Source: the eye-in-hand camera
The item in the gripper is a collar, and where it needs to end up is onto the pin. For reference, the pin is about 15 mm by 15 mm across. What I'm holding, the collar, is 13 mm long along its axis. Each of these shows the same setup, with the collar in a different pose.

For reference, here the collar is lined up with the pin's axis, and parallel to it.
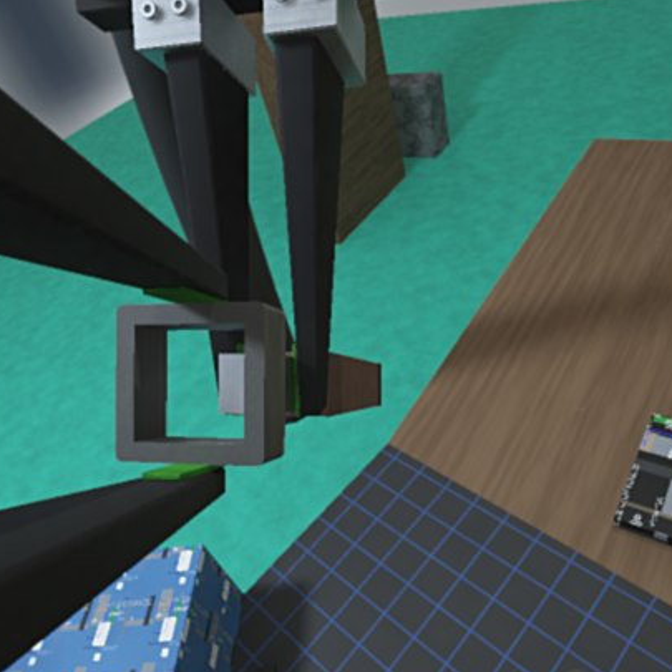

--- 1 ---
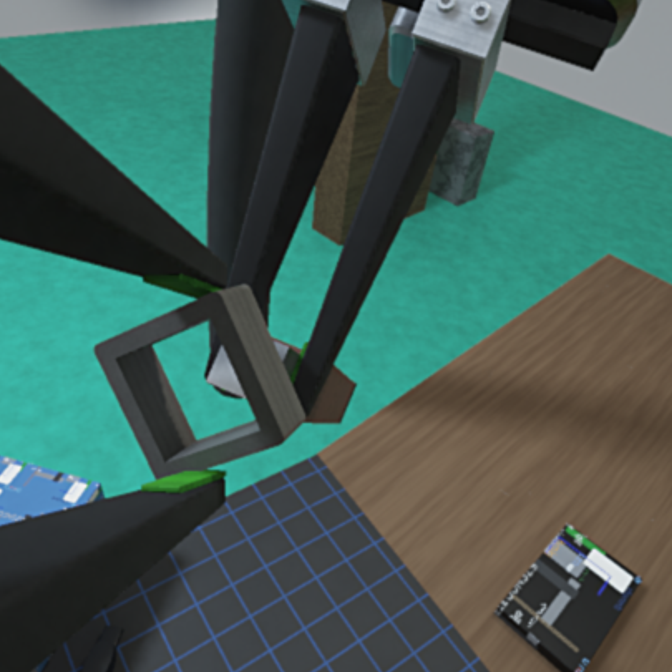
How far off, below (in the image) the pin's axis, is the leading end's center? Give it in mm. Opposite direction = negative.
4.8
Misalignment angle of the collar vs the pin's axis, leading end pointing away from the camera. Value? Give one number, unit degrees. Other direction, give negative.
-4

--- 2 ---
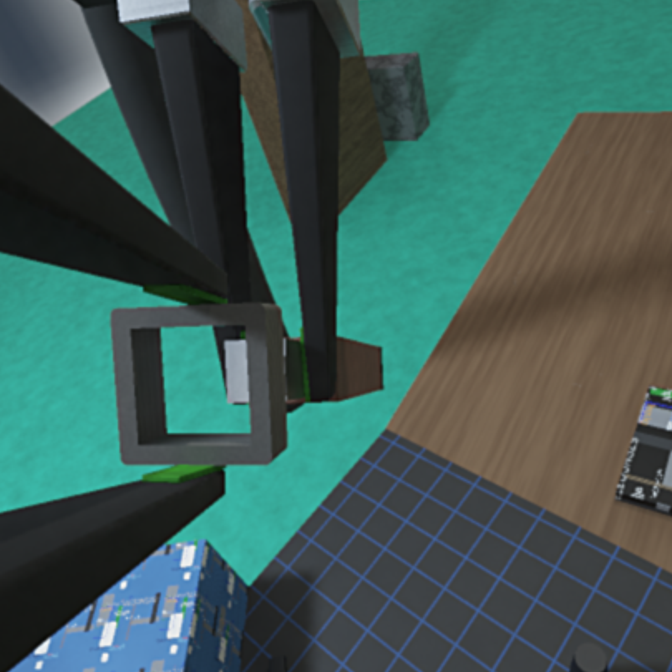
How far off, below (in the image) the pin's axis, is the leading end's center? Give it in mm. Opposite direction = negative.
1.8
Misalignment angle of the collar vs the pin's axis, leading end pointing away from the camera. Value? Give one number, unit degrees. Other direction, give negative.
3
